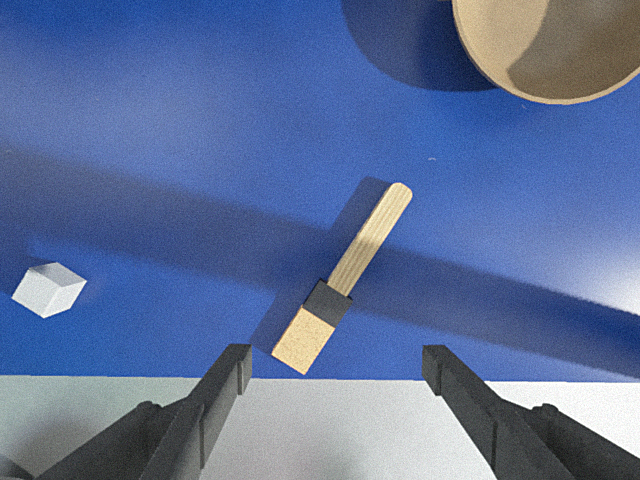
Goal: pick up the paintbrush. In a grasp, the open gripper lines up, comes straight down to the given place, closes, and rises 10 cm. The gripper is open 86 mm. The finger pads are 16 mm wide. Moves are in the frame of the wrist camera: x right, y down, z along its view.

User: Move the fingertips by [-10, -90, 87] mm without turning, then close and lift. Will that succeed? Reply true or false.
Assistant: false
